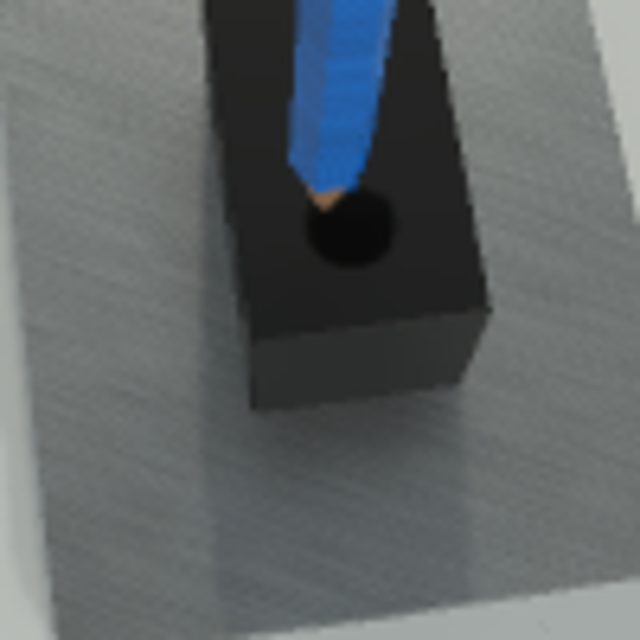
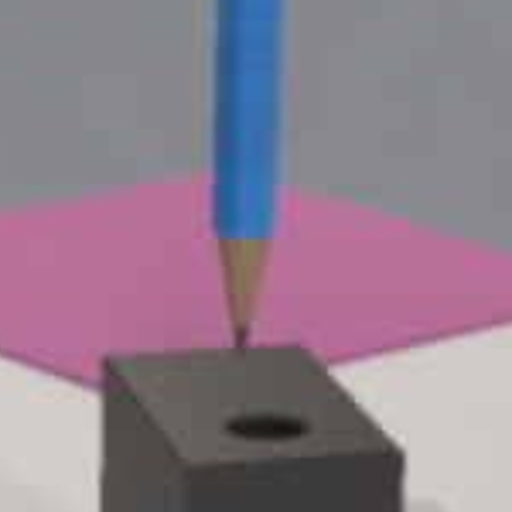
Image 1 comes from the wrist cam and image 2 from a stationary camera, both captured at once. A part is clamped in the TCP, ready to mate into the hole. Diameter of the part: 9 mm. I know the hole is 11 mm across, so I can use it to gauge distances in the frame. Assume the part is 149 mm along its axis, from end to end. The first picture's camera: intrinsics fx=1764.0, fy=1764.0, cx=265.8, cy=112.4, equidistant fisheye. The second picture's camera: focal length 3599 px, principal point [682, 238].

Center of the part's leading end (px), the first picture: [322, 209]
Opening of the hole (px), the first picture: [351, 223]
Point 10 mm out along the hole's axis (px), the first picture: [355, 196]
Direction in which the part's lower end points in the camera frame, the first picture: [-0.01, 0.38, 0.93]
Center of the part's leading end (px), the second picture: [240, 354]
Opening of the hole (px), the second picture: [266, 427]
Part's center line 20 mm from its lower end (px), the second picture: [244, 213]
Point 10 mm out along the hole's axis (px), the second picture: [268, 358]
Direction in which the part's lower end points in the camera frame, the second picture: [-0.06, 0.96, 0.26]
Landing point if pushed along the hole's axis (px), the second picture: [239, 432]
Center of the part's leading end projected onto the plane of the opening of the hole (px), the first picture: [319, 238]
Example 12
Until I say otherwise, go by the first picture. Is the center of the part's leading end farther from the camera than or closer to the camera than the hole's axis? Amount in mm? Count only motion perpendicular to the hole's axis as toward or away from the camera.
2.5 mm closer
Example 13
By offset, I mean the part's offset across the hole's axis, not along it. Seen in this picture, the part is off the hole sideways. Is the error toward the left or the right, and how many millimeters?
Toward the left, 3.8 mm
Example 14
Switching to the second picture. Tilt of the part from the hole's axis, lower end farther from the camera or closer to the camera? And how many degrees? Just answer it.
1 deg farther
